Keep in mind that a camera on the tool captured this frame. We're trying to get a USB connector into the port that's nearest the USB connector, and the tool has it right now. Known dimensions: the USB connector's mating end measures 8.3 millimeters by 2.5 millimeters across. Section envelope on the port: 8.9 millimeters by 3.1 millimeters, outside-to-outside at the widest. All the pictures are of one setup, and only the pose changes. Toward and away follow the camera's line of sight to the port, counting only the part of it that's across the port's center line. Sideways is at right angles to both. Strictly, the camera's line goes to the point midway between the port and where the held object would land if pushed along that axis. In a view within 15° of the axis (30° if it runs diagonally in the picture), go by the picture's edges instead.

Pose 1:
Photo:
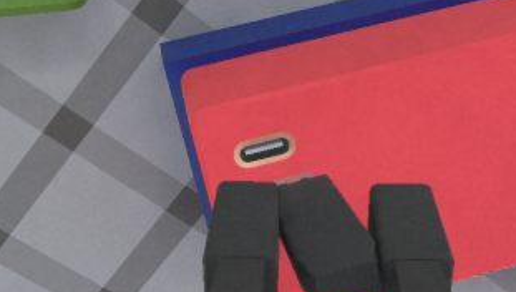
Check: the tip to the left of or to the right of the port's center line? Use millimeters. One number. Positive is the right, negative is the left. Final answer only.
1.9

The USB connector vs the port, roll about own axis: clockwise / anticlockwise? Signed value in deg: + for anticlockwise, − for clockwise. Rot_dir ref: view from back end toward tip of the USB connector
1
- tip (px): [291, 182]
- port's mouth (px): [264, 150]

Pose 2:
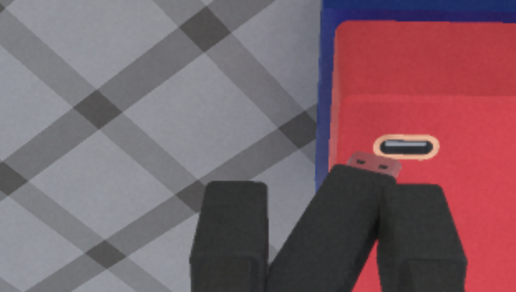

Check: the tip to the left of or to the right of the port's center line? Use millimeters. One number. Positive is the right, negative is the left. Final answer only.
-5.0

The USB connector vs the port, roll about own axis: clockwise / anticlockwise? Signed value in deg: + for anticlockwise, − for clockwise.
0
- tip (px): [376, 160]
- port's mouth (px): [406, 147]

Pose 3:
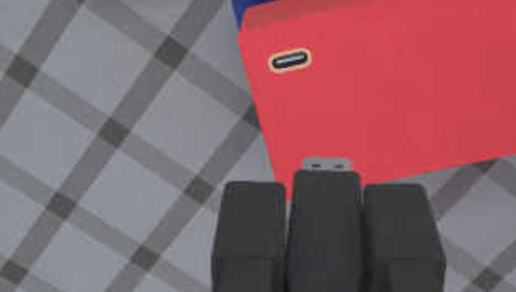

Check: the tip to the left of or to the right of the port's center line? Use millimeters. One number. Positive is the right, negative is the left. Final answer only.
7.4

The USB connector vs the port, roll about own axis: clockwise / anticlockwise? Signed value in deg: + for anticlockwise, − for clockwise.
-14
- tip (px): [327, 163]
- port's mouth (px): [289, 60]

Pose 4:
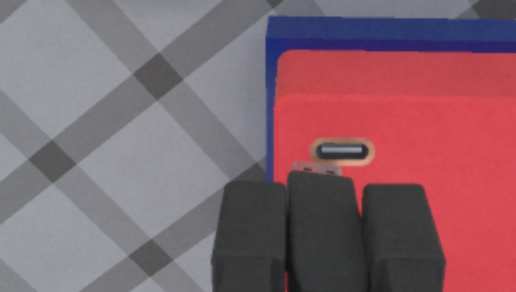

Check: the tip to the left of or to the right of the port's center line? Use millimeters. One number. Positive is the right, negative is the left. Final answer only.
-4.4

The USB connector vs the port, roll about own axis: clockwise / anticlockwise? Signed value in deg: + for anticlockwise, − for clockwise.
-8
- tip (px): [316, 168]
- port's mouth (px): [342, 151]

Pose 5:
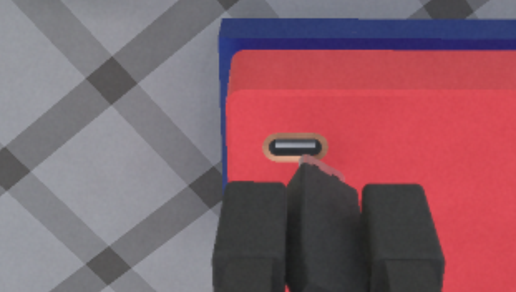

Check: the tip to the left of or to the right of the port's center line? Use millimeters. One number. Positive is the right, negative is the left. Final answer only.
3.8

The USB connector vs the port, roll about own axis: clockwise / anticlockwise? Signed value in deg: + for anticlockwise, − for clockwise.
-30
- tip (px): [321, 169]
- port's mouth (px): [295, 147]

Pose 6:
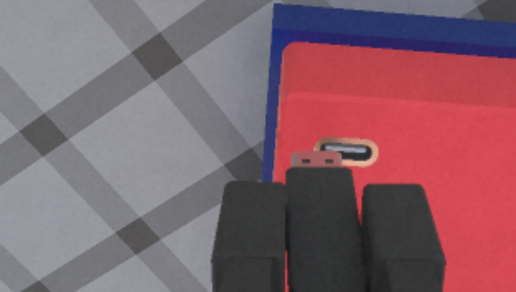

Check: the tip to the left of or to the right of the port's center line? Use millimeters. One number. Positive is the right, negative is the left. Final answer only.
-4.9

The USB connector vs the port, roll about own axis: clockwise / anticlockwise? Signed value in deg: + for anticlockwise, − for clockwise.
4
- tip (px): [316, 156]
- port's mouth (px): [346, 151]

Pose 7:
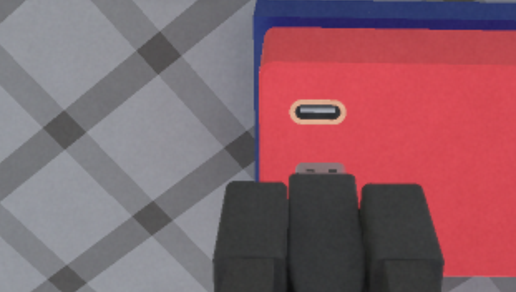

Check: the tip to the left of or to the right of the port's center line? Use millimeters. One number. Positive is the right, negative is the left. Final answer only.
0.0

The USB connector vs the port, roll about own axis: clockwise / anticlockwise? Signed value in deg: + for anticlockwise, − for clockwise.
0
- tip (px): [320, 168]
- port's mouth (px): [317, 112]

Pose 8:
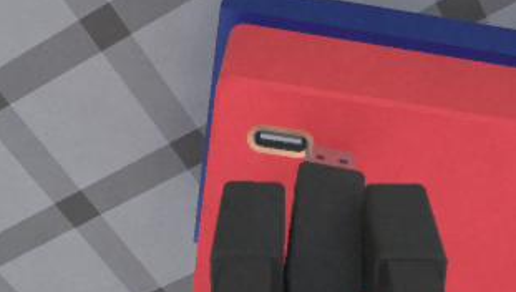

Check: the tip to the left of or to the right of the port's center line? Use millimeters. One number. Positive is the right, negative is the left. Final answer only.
8.2

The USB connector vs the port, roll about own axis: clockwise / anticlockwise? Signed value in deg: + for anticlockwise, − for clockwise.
-1
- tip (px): [330, 154]
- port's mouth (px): [280, 141]
